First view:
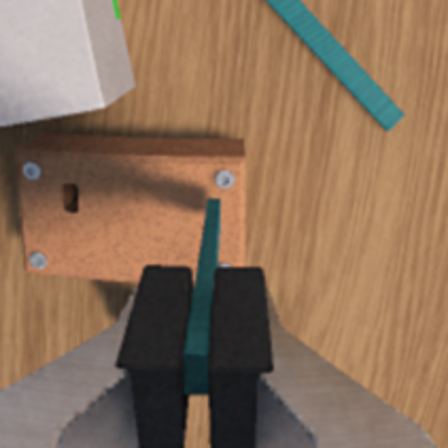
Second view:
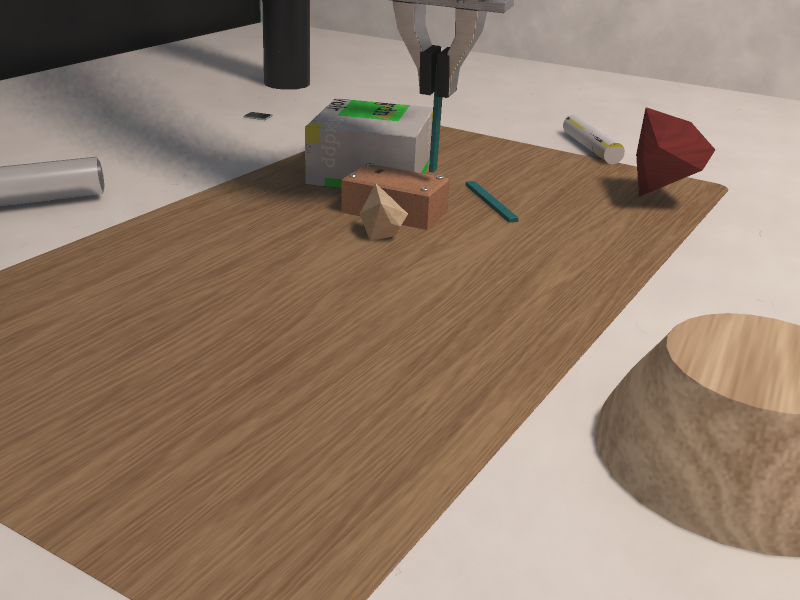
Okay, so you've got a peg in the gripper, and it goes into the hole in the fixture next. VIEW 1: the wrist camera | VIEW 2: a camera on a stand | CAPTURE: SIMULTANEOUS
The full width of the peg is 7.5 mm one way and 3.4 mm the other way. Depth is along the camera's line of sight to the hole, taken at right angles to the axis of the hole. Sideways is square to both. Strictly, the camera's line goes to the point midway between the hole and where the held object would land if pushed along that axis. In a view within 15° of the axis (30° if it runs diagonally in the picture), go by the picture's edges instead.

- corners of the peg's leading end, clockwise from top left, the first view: [207, 197], [220, 197], [221, 225], [207, 225]
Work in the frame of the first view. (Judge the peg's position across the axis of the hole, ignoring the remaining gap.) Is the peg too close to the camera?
Yes.
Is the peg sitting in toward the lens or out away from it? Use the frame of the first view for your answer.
in
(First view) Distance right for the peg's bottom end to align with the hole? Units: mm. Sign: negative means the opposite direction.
-35
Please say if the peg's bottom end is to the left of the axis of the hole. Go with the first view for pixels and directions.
no
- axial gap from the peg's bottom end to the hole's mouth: 7 mm
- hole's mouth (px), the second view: [379, 171]
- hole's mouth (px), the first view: [70, 198]
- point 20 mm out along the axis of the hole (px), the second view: [380, 143]
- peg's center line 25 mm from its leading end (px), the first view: [210, 246]
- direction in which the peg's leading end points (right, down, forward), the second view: [-0.05, 0.90, 0.44]
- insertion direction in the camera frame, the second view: [-0.04, 0.89, 0.45]
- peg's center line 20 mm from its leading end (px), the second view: [435, 141]
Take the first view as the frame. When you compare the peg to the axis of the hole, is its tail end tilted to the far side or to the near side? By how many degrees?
near side, 1°
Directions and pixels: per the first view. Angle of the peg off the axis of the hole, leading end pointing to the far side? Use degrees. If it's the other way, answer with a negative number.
1
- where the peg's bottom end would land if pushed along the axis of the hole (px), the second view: [432, 180]
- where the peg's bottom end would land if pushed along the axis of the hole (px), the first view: [215, 203]
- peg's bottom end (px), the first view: [214, 211]
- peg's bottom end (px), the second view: [432, 170]
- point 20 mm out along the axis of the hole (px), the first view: [48, 222]
